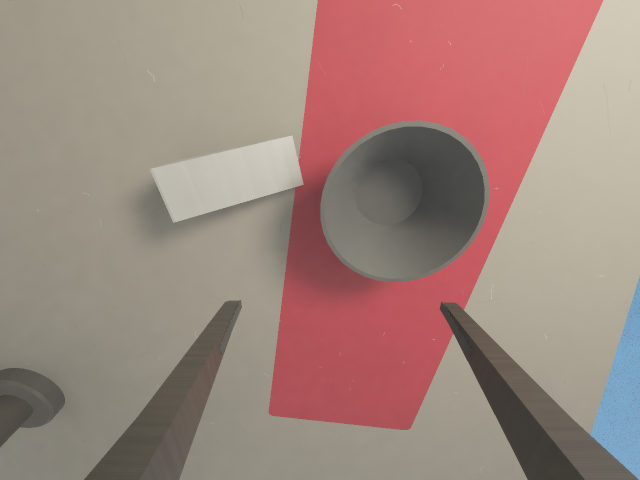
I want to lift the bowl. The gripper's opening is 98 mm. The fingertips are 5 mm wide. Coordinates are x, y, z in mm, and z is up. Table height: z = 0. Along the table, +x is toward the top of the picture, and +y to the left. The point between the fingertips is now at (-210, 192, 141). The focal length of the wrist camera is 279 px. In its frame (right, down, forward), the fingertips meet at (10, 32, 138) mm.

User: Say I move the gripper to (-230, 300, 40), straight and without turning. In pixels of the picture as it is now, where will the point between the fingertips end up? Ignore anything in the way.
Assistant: (206, 249)

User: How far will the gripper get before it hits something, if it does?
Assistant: All the way

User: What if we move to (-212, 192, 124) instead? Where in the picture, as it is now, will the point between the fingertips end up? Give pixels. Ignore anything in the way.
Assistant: (338, 288)

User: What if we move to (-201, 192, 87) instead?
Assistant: (336, 242)
